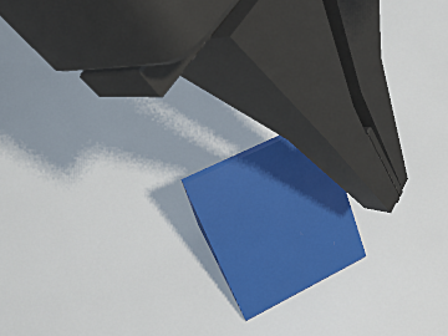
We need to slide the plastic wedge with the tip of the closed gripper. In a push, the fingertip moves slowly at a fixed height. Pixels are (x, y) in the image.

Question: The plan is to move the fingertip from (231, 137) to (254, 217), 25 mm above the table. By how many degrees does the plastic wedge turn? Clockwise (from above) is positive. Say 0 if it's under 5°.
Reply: -34
